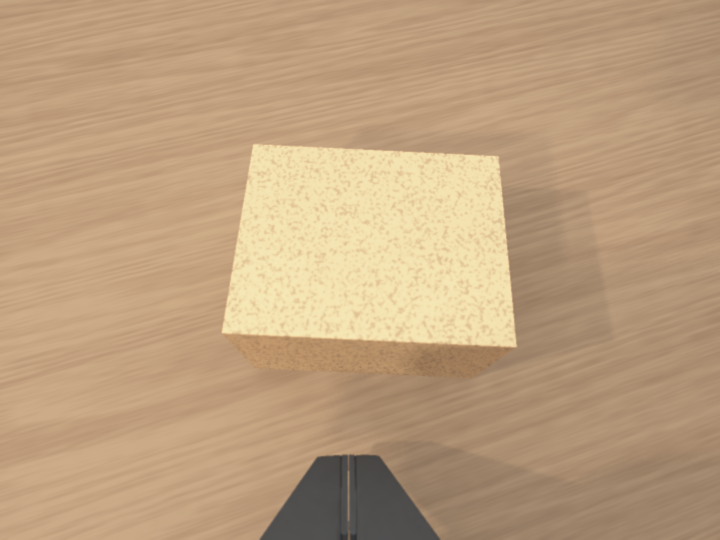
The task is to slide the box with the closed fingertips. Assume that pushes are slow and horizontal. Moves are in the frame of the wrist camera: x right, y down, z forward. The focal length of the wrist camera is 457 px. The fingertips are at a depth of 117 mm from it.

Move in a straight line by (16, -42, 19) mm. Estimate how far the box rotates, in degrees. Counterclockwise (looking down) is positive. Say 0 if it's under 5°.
16
